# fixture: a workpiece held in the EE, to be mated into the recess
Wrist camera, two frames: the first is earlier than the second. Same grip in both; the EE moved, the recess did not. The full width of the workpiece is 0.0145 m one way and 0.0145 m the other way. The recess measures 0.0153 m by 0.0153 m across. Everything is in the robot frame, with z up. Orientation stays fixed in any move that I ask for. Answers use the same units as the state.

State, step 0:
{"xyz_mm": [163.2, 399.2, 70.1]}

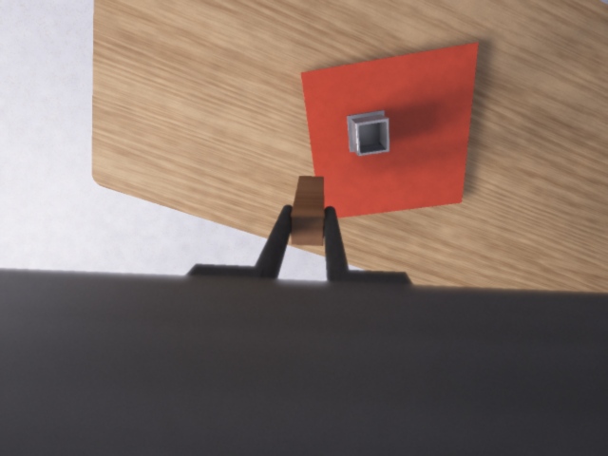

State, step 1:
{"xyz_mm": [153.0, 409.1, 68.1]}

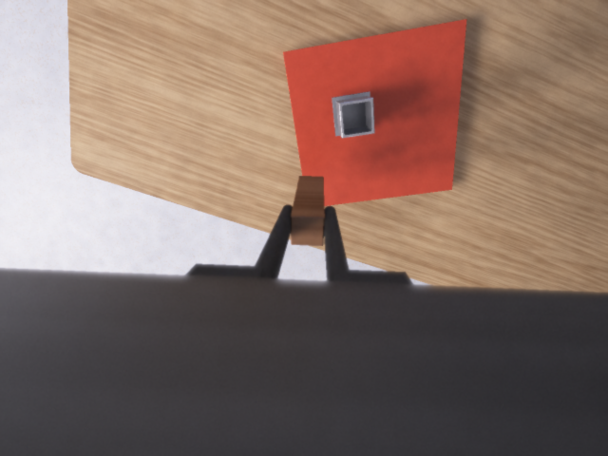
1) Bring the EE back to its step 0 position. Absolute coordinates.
[163.2, 399.2, 70.1]
